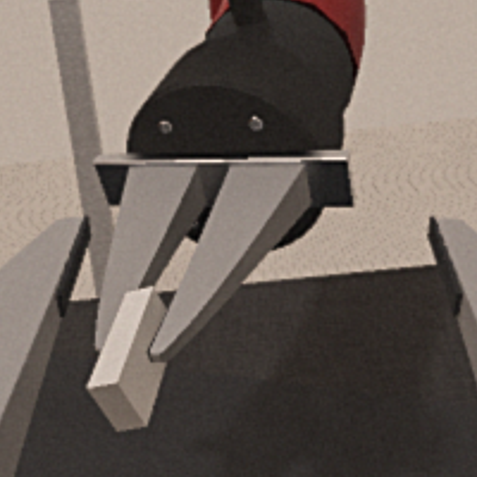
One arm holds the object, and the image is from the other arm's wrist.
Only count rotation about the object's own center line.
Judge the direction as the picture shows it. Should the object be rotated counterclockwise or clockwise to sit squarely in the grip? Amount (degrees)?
11° clockwise
